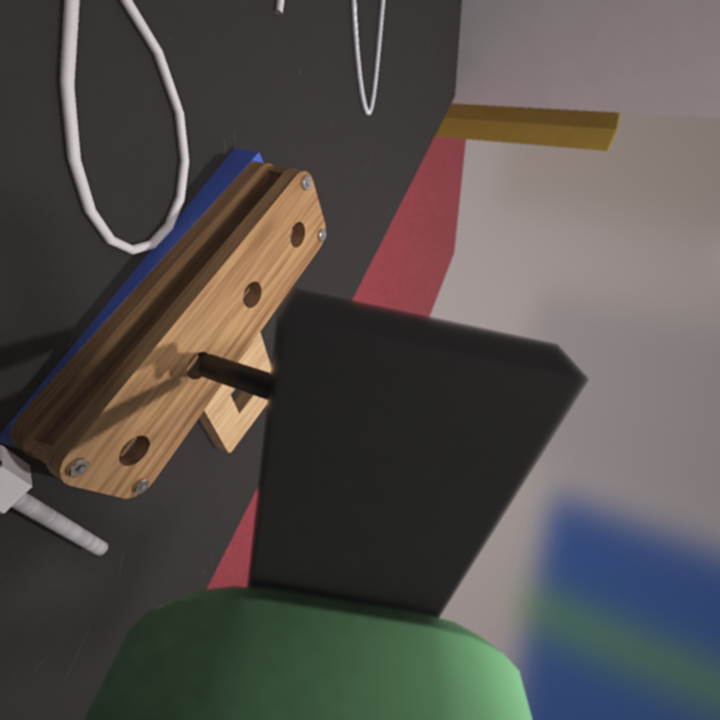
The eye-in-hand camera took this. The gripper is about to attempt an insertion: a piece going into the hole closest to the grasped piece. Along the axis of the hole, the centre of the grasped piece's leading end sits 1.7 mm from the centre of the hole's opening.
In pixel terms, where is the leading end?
(206, 365)
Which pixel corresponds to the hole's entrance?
(199, 365)
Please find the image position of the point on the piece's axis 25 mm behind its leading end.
(259, 383)
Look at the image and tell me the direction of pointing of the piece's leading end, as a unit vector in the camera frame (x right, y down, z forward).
[-0.89, -0.25, 0.38]
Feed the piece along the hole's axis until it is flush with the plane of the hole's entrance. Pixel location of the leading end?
(203, 363)
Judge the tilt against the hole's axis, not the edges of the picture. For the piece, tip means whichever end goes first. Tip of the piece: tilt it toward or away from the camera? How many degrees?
Toward, 3.0°
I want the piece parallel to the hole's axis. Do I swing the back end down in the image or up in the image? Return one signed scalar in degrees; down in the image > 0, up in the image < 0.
5.3
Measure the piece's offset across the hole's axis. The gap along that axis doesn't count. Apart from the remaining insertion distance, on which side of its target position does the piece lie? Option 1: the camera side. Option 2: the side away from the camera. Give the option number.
2
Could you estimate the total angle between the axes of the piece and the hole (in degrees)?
6.1 degrees
